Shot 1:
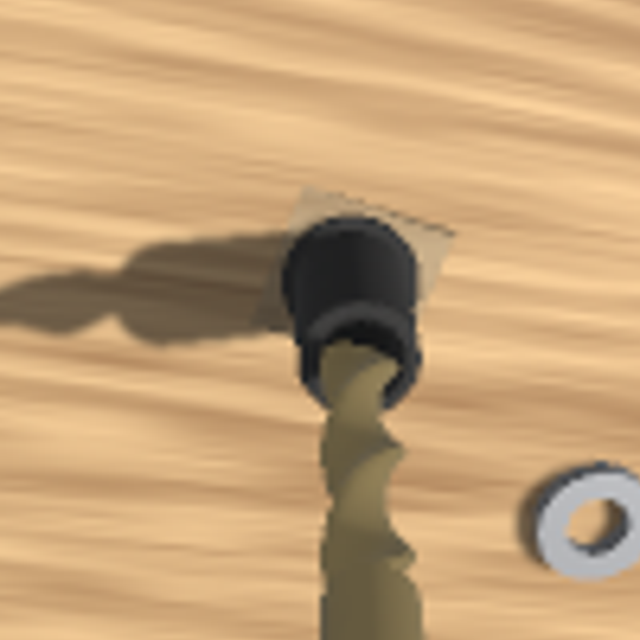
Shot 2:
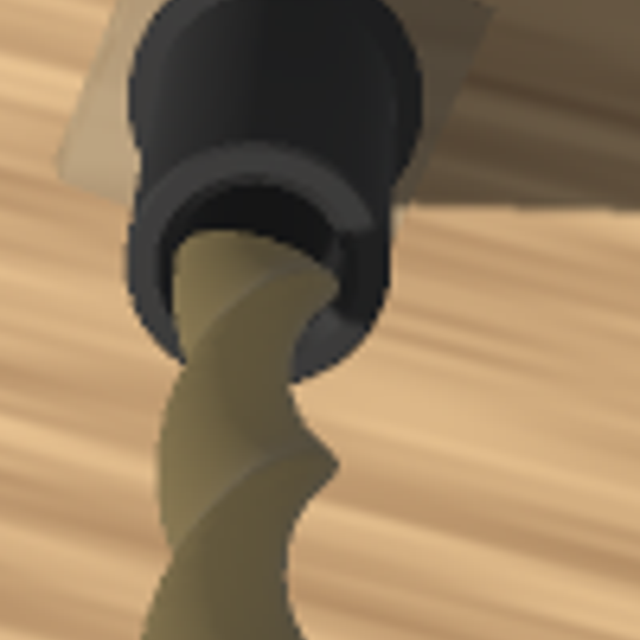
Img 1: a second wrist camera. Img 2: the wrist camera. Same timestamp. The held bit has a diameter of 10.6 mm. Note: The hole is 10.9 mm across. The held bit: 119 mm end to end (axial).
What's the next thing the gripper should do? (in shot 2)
It's lined up and straight, so guide it straight in.
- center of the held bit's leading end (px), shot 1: (359, 361)
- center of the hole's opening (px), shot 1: (359, 361)
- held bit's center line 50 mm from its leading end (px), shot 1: (367, 532)
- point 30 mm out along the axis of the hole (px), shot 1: (369, 455)
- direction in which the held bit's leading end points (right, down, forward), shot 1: [-0.03, -0.40, 0.92]
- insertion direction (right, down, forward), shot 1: [-0.05, -0.39, 0.92]
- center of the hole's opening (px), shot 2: (257, 268)
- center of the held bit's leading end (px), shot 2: (257, 271)
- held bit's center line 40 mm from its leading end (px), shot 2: (244, 549)
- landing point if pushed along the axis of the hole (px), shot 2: (257, 269)
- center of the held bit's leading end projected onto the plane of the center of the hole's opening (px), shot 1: (359, 360)
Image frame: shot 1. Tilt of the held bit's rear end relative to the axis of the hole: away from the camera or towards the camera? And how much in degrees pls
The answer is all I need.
0 degrees
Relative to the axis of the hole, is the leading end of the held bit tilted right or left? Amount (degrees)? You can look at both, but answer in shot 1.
right, 1 degree
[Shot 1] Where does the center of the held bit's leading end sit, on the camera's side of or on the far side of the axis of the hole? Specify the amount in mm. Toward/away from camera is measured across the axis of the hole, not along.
camera's side, 0.1 mm
